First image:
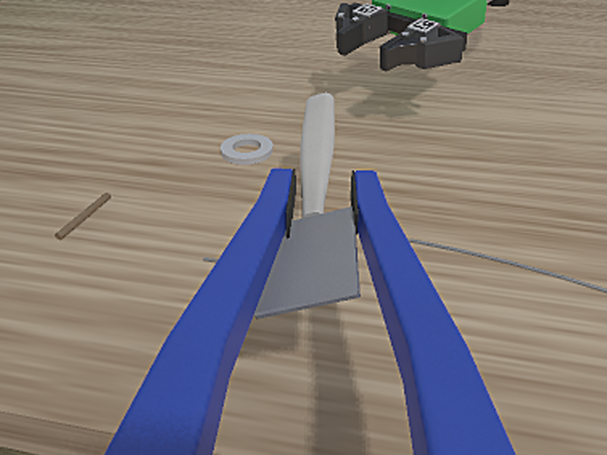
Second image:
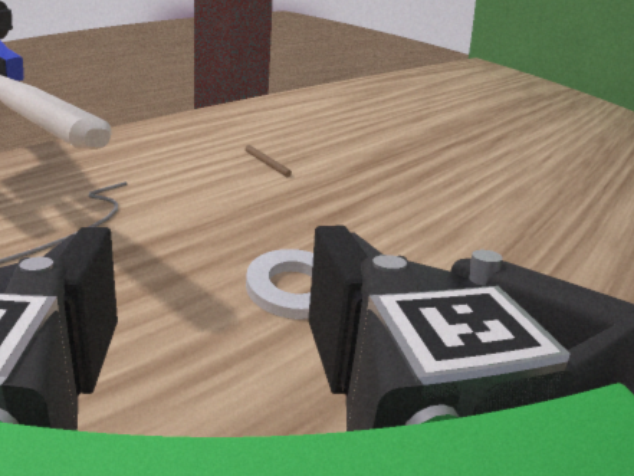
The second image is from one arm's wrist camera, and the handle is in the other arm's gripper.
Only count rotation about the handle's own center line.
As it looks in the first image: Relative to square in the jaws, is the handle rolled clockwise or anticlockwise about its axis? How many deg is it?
18° anticlockwise
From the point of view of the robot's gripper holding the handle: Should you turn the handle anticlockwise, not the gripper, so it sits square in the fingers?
no
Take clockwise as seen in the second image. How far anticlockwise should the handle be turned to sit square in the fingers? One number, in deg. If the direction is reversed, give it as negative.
18
